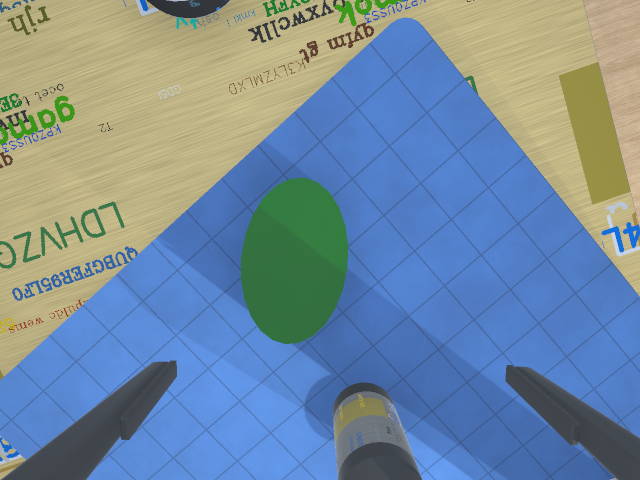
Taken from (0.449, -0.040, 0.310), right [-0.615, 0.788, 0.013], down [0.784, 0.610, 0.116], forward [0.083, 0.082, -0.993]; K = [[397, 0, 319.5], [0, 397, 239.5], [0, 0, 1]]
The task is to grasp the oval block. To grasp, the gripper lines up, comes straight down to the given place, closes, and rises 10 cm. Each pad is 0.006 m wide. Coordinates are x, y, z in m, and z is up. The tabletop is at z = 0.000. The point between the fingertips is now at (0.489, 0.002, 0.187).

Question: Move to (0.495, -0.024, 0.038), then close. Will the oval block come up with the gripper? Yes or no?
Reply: Yes
